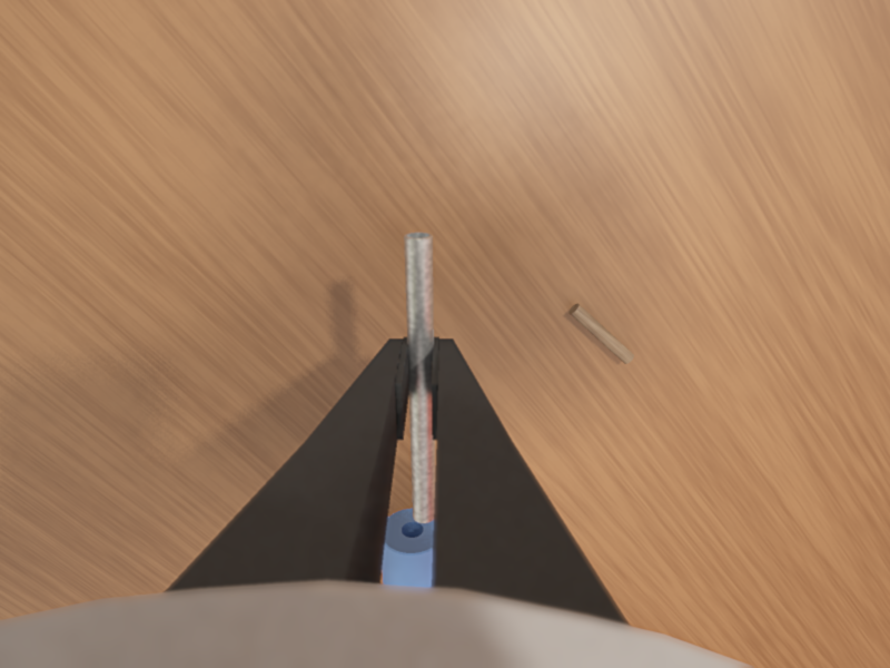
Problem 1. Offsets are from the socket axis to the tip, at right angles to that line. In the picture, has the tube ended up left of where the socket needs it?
No
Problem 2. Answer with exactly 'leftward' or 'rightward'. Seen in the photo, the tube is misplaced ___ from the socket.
rightward
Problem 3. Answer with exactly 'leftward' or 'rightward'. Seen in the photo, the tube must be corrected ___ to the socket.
leftward
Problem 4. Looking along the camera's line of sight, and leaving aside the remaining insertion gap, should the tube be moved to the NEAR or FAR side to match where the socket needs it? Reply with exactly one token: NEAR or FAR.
FAR
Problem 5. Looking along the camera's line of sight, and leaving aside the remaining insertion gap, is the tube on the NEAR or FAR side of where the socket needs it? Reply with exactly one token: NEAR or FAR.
NEAR
